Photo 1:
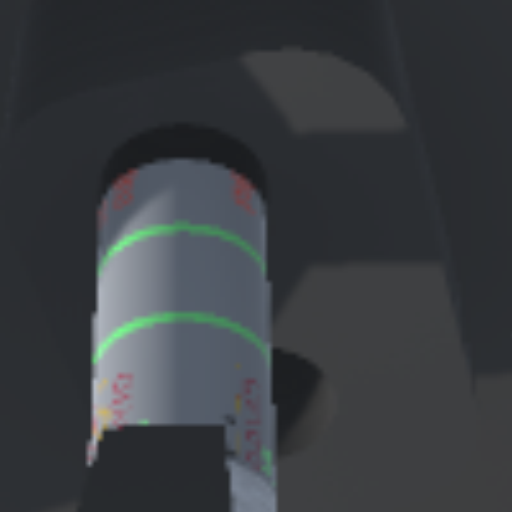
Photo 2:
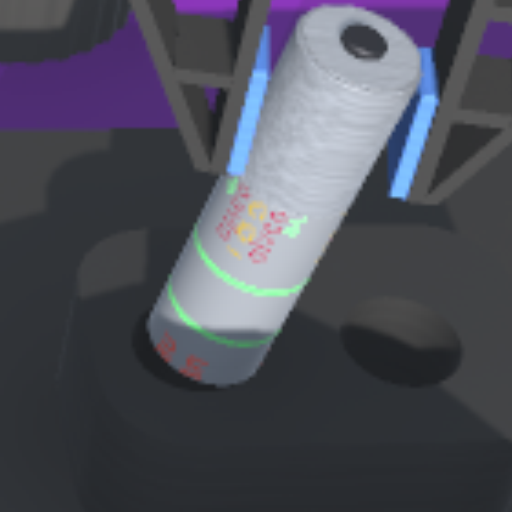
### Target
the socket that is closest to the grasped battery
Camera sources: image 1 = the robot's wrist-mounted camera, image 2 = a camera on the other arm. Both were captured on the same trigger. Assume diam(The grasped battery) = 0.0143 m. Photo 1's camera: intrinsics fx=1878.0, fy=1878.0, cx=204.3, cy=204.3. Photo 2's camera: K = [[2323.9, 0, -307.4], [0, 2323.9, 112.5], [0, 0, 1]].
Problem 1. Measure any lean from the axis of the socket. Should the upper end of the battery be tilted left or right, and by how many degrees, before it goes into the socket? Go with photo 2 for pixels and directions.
Left, 9.6 degrees

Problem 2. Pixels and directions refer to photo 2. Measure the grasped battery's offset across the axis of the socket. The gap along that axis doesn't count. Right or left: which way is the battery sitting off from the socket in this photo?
right
